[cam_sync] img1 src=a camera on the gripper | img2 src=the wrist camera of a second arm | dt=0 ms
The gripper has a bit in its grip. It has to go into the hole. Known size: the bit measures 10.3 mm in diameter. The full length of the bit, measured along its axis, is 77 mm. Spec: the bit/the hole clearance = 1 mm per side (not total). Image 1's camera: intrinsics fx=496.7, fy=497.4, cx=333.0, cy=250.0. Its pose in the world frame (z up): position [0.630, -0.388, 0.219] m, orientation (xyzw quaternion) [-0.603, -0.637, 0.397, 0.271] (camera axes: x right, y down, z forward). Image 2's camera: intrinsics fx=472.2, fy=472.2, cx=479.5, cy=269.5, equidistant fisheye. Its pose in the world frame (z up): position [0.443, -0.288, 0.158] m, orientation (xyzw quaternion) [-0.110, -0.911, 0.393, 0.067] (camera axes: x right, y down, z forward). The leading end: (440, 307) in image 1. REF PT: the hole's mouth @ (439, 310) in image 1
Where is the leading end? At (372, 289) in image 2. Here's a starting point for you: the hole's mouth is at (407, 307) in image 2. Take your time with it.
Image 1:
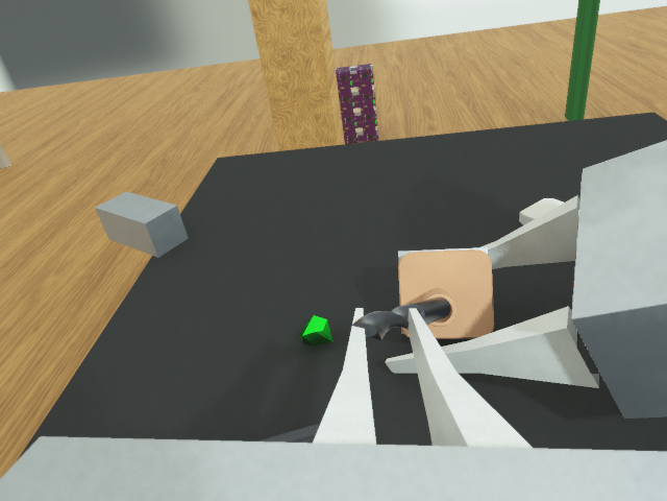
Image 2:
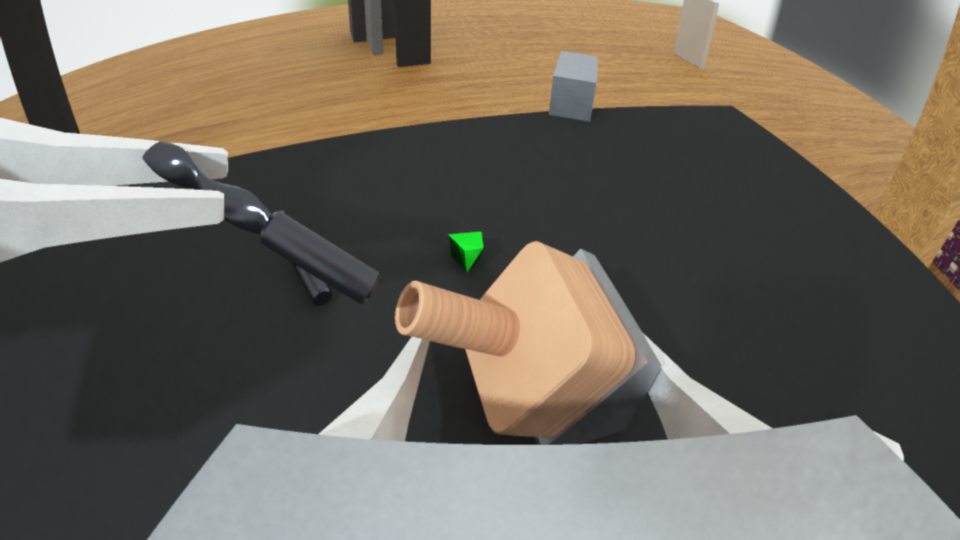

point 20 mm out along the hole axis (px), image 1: (440, 316)
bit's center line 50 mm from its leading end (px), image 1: (396, 320)
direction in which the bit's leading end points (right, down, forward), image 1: [0.52, 0.00, 0.85]
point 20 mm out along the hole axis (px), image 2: (345, 289)
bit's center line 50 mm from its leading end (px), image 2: (223, 196)
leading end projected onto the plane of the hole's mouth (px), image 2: (412, 301)
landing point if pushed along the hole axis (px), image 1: (439, 304)

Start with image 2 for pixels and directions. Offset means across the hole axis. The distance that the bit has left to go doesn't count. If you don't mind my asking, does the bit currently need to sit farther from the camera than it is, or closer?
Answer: farther

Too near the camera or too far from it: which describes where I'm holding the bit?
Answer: Too near the camera.

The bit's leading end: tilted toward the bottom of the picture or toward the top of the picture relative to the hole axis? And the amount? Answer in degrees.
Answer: down, 14.7 deg

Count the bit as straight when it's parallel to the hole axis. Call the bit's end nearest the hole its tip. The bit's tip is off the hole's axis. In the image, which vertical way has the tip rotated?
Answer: Down

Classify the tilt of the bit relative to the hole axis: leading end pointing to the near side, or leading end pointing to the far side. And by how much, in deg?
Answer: near side, 15.6 deg
